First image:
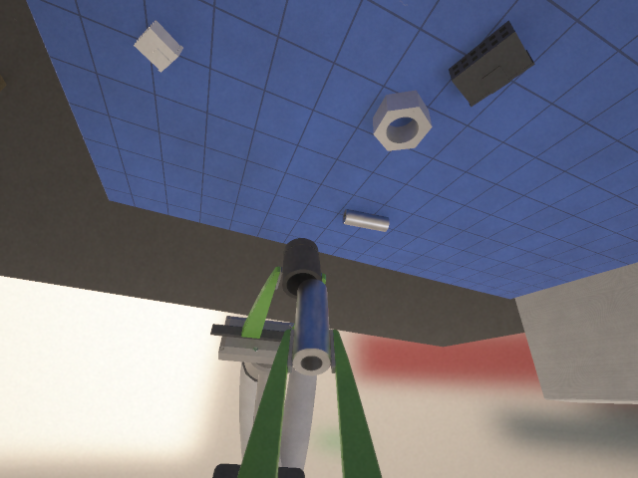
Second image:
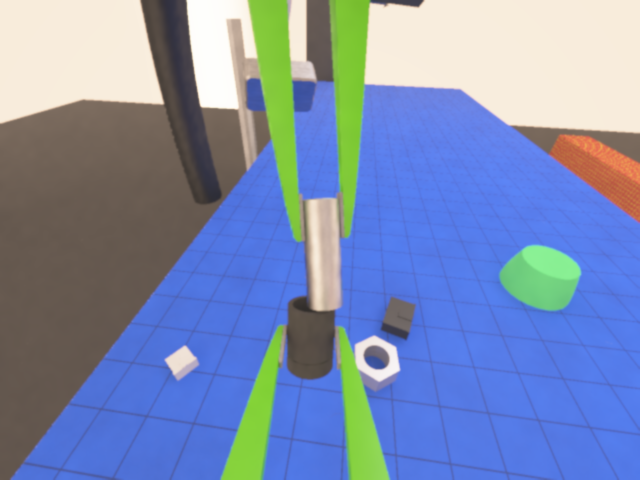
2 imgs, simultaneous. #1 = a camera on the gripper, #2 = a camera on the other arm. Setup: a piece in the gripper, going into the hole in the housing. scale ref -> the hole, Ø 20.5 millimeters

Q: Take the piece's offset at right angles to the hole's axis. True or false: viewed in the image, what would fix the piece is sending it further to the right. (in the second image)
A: False
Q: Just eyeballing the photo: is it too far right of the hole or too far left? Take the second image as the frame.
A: It's too far right.
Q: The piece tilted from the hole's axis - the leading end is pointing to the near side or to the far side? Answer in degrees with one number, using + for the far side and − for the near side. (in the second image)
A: -4.5
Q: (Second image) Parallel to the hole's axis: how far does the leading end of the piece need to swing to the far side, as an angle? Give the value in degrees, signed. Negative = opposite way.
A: 4.5
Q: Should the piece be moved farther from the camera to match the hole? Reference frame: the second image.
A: Yes
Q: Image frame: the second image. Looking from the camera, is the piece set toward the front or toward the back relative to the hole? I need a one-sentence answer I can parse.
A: It is set toward the front.
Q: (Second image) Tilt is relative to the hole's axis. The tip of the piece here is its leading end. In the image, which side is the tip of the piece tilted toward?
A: Right
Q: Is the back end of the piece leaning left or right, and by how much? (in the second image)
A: Left, 5.2°
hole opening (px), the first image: [302, 285]
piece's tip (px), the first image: [312, 290]
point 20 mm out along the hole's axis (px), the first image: [303, 308]
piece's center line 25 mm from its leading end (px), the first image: [312, 318]
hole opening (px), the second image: [311, 304]
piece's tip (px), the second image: [325, 304]
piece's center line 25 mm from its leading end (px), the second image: [322, 257]
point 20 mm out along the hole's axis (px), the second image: [312, 268]
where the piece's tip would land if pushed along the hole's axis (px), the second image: [325, 306]
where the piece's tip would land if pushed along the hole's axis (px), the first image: [312, 289]
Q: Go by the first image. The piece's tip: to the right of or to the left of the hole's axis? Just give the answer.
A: right
